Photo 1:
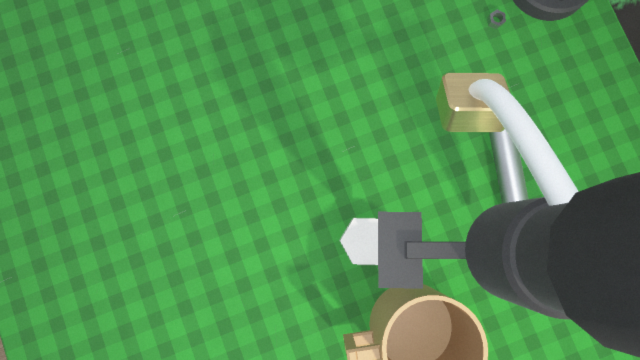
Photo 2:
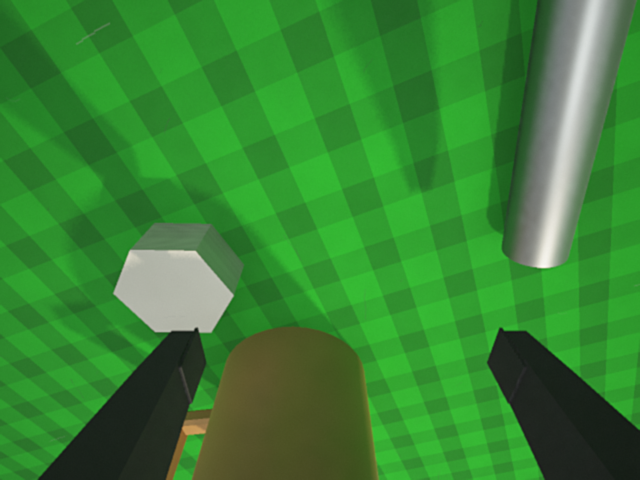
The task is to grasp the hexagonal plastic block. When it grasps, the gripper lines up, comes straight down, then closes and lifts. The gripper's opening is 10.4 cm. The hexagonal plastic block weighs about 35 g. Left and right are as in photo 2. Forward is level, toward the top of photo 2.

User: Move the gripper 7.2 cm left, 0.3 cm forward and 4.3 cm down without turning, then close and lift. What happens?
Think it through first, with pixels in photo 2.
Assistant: Open fingertips: (72, 268) and (297, 268)
Their height above the table: 0.7 cm
Way in: clear.
The fingers overlap it by 1.6 cm from their tips.
Width at the pads: 5.0 cm
Once gripped, the pads press on it head-on.
Weight: about 35 g
Center of mass: (183, 278), 0.2 cm horizontally from the middle of where it's gripped
The pads can hold that.
Answer: It's held firmly, and lifts cleanly.

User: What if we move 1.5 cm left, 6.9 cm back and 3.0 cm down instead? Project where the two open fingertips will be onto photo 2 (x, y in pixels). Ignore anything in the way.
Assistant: (213, 393) and (407, 393)

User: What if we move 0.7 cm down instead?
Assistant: (208, 331) and (484, 331)

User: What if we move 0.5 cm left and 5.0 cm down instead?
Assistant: (223, 266) and (438, 266)

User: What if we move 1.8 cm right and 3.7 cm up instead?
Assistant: (227, 453) and (620, 453)
